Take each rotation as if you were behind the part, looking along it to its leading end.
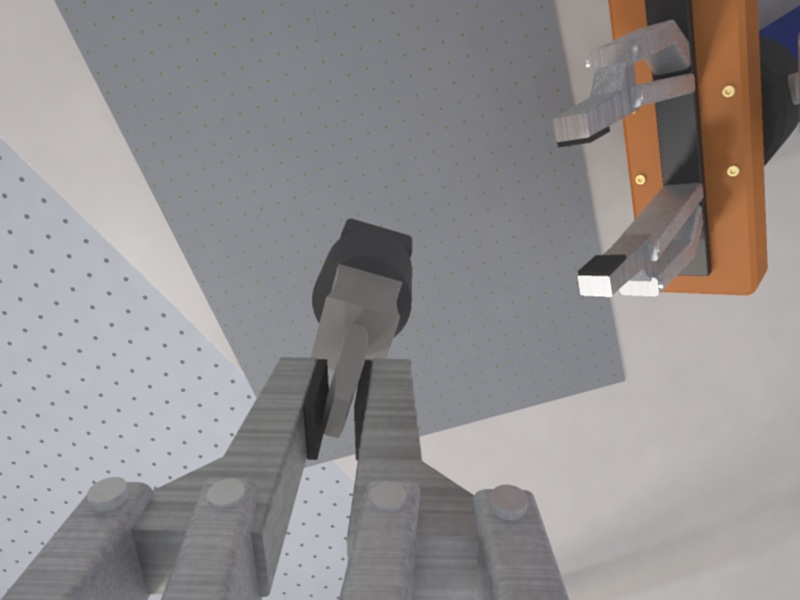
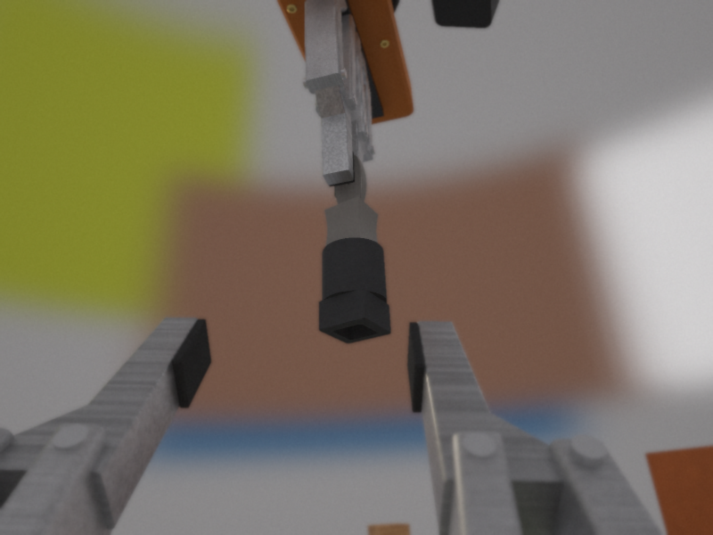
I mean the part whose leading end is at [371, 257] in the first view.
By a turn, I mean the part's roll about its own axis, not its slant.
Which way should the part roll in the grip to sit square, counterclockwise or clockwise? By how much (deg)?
16° counterclockwise
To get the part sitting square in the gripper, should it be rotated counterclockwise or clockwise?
Counterclockwise
